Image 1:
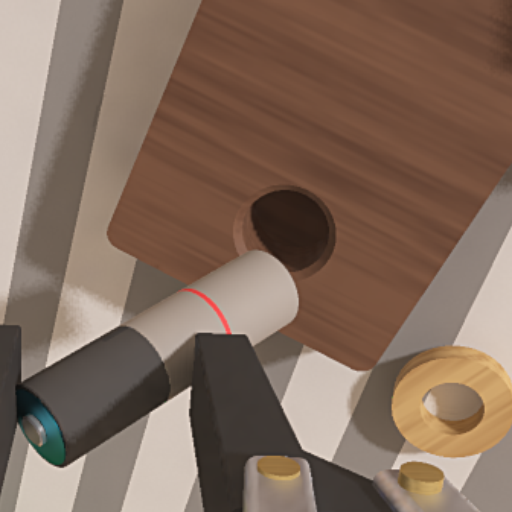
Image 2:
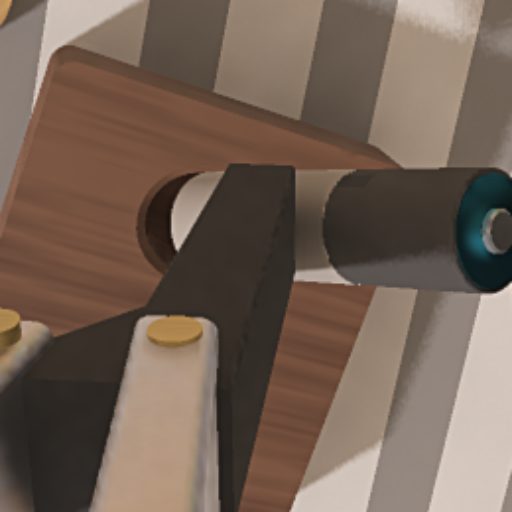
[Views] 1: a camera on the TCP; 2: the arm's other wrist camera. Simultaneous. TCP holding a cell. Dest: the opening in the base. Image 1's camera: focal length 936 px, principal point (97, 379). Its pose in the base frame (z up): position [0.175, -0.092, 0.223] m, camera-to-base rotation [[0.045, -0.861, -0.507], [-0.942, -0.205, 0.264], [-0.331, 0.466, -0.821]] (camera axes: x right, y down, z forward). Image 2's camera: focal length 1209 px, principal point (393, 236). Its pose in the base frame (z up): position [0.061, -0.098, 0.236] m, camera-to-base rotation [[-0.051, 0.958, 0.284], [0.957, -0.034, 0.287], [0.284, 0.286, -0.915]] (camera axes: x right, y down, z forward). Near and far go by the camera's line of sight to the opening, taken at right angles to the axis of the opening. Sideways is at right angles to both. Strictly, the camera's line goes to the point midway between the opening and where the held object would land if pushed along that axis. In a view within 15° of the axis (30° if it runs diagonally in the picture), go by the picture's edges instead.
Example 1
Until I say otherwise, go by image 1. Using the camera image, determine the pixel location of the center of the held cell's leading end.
(268, 287)
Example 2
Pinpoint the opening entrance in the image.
(283, 234)
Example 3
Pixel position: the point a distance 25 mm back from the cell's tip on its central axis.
(161, 352)
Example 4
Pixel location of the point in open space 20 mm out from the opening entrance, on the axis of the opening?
(263, 275)
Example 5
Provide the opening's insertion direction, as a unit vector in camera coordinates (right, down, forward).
[0.33, -0.47, 0.82]
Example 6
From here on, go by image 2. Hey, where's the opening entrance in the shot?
(199, 225)
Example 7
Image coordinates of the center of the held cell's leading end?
(210, 222)
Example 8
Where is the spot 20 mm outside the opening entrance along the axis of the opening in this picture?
(219, 266)
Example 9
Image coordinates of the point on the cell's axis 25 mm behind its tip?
(336, 226)
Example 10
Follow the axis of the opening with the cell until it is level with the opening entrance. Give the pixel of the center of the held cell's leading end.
(197, 196)
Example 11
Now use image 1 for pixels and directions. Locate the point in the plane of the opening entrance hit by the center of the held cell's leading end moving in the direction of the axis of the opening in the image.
(281, 257)
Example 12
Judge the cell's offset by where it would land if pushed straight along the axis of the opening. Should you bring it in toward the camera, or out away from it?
In toward the camera
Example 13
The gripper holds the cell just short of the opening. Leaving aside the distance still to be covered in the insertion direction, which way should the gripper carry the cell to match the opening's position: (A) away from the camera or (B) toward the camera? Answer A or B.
B
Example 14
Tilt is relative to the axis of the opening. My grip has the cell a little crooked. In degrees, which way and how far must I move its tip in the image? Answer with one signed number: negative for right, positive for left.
26°
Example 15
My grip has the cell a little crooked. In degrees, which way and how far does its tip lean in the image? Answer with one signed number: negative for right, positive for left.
-26°
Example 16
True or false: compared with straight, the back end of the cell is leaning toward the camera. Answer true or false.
false
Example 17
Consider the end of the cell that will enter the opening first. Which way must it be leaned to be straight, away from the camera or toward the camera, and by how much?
Away from the camera, 22°
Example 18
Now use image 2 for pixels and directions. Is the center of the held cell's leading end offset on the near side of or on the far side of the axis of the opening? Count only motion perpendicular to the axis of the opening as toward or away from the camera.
near side
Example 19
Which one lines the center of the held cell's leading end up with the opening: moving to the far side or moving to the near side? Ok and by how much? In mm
4 mm to the far side
